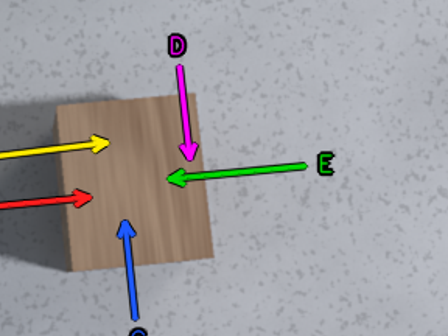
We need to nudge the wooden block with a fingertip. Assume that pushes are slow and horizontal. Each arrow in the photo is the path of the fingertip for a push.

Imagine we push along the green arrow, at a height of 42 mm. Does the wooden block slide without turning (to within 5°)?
Yes.
